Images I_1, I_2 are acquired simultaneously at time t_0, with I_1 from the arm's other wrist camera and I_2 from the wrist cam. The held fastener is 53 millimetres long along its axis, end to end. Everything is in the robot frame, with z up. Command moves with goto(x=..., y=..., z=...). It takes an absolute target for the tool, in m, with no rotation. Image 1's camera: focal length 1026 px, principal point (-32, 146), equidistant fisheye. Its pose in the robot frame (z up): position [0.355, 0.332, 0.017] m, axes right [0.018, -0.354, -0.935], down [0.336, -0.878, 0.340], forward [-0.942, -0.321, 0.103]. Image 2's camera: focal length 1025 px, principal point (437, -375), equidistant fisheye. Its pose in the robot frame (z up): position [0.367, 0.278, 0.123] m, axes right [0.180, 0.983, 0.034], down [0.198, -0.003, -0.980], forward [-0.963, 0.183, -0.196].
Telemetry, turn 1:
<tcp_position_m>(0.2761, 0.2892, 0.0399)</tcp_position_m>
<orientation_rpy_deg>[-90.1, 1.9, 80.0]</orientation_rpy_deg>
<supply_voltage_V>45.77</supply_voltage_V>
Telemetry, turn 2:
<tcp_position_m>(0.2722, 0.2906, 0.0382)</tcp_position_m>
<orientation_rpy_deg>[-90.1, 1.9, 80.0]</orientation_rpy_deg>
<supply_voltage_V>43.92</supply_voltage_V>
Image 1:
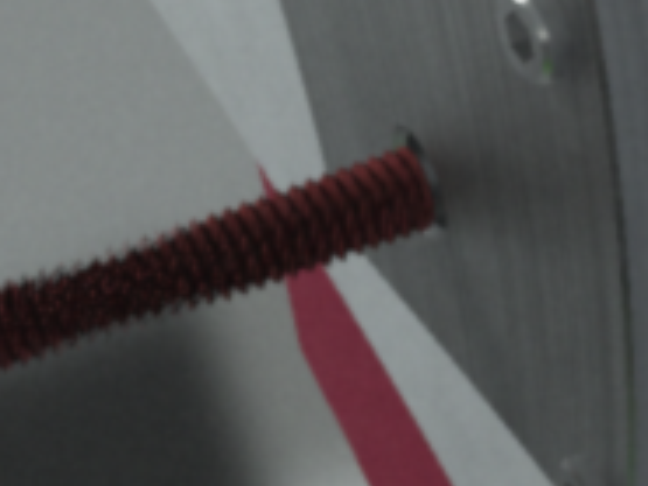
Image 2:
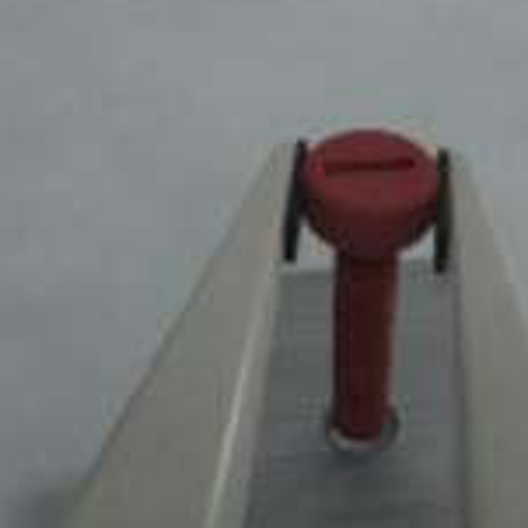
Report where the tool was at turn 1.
(0.2761, 0.2892, 0.0399)

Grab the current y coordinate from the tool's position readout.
0.2906 m

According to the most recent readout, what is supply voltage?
43.92 V
